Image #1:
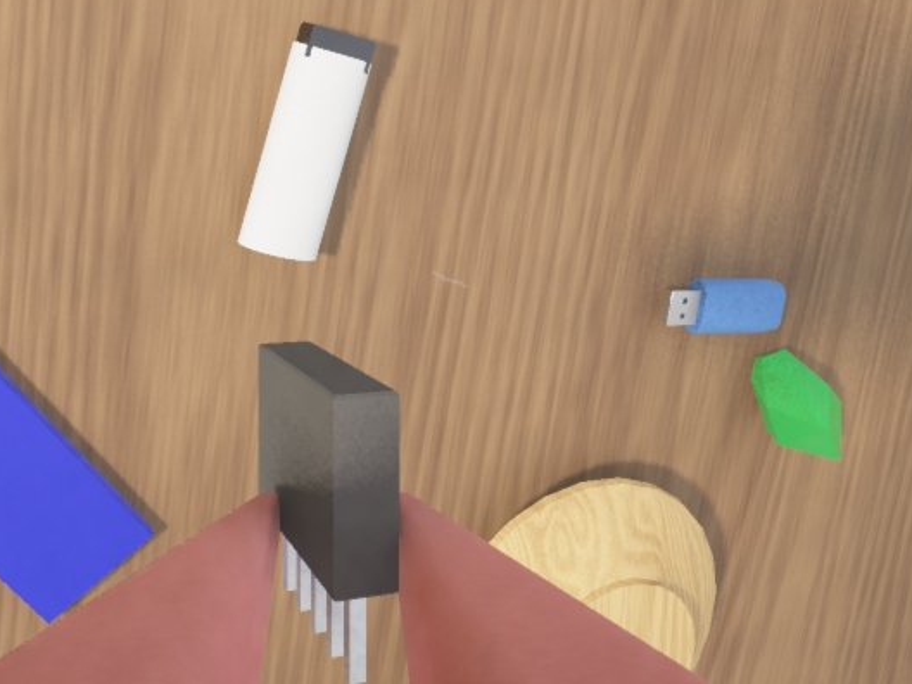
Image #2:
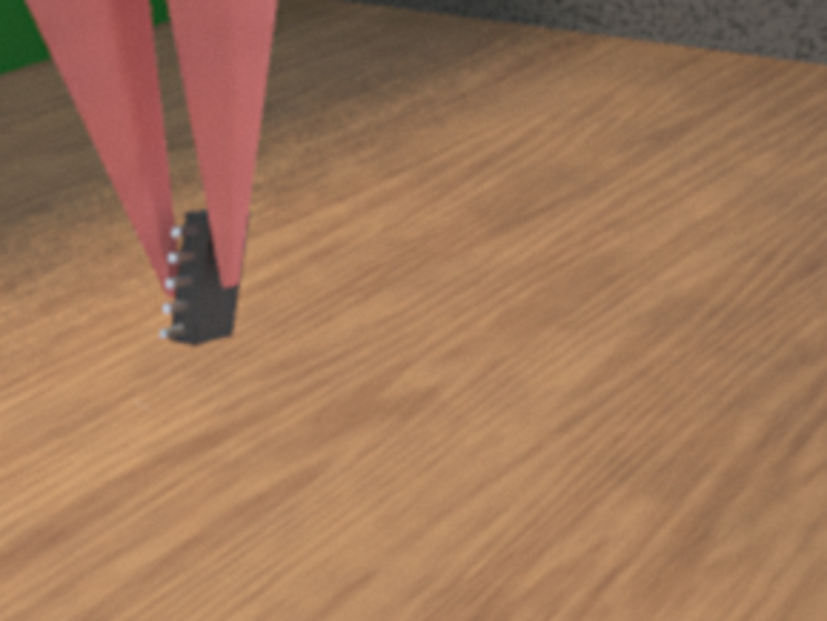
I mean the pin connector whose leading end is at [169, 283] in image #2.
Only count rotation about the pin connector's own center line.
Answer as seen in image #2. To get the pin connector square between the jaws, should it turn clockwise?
No
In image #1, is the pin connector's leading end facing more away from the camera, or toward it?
Away
